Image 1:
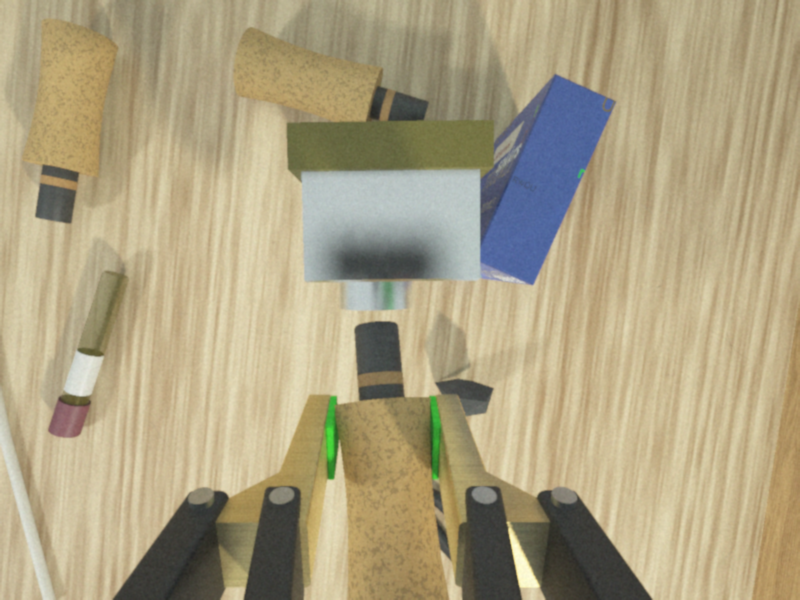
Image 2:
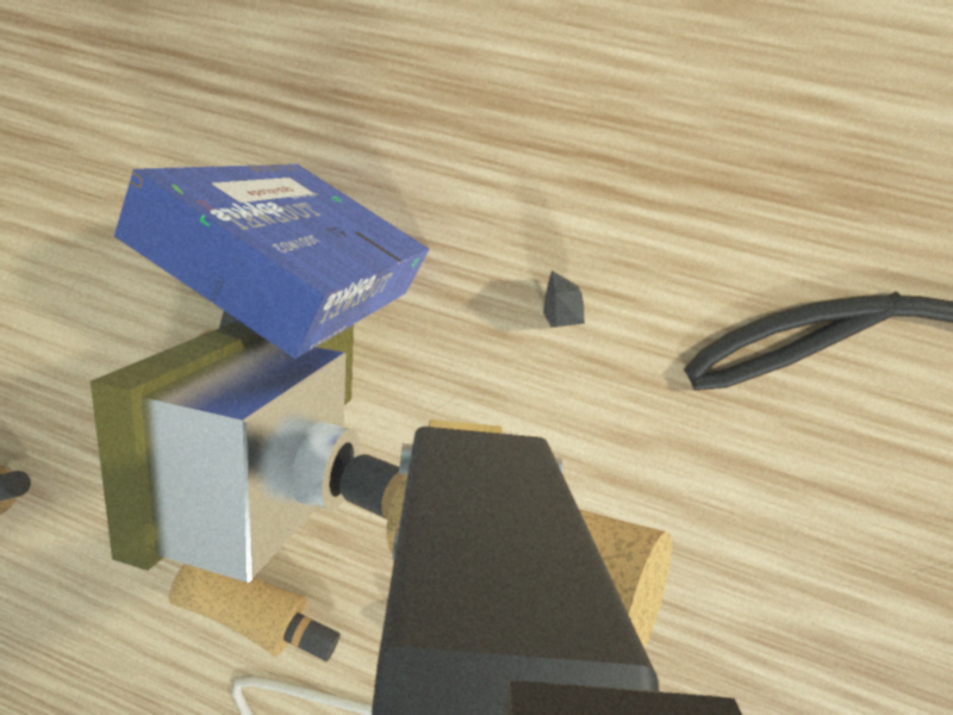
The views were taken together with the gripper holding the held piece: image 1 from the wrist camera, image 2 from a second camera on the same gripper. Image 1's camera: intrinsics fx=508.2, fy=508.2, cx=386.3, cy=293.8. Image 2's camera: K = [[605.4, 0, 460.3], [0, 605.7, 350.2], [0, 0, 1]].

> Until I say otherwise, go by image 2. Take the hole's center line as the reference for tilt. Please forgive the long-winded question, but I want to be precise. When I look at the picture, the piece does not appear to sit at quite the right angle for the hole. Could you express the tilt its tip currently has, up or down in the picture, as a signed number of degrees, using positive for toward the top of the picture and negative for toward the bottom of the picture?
+7.1°
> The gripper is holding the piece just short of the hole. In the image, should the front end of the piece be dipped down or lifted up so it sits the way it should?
down
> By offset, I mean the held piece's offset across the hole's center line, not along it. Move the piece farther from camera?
Yes
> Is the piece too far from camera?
No
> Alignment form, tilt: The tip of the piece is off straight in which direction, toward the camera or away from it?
The tip is off straight by 17.8° away from the camera.
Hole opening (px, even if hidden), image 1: (376, 307)
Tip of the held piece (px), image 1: (376, 325)
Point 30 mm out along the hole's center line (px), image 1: (377, 414)
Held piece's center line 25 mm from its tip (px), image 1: (383, 419)
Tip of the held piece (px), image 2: (357, 477)
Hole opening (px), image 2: (342, 469)
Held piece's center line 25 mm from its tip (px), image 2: (440, 512)
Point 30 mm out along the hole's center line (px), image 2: (458, 497)
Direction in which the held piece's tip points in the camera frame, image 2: [-0.82, -0.20, 0.54]
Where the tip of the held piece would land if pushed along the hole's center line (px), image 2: (338, 472)
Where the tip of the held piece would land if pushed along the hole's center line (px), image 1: (375, 307)
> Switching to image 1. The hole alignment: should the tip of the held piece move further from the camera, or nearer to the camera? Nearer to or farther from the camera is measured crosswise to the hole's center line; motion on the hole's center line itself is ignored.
Further
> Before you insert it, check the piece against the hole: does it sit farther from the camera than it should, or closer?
Closer
